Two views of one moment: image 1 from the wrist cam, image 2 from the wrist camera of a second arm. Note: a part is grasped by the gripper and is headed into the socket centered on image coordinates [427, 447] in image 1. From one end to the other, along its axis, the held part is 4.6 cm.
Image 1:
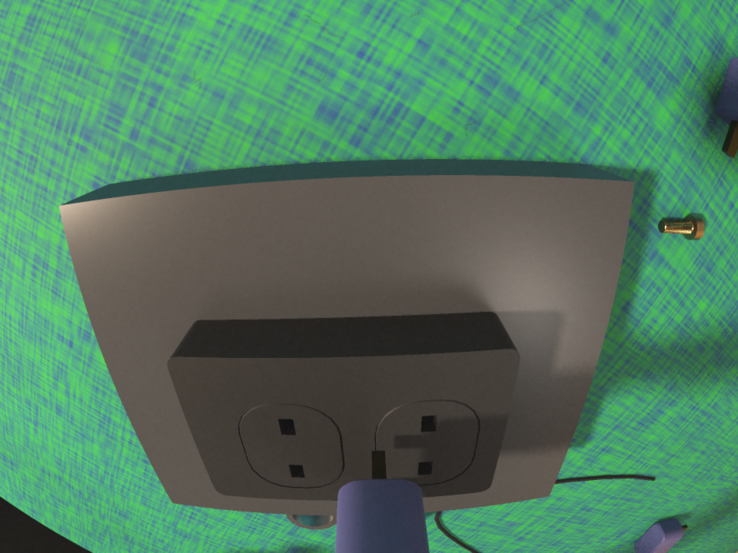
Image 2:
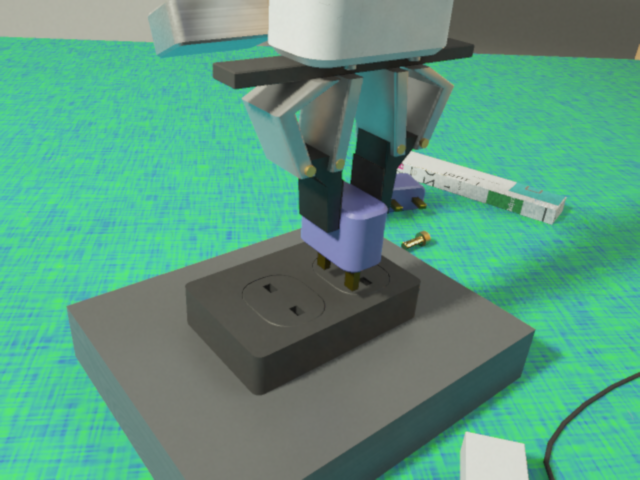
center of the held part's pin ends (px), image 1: (377, 478)
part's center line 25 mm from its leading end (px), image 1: (379, 542)
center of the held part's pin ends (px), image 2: (336, 277)
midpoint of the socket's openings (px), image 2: (350, 271)
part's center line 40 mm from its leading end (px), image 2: (343, 205)
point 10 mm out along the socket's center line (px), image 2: (352, 255)
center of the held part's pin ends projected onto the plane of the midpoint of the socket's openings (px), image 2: (335, 287)
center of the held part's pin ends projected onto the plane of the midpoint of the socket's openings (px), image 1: (377, 463)

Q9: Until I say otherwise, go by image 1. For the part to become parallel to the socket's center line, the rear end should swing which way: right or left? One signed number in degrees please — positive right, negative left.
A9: 0

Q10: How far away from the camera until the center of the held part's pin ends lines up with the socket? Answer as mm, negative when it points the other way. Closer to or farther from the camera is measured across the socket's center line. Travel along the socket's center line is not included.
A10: -5.7

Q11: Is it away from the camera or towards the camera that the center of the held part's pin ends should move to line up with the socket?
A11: towards

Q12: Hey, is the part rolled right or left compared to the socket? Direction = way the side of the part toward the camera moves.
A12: right
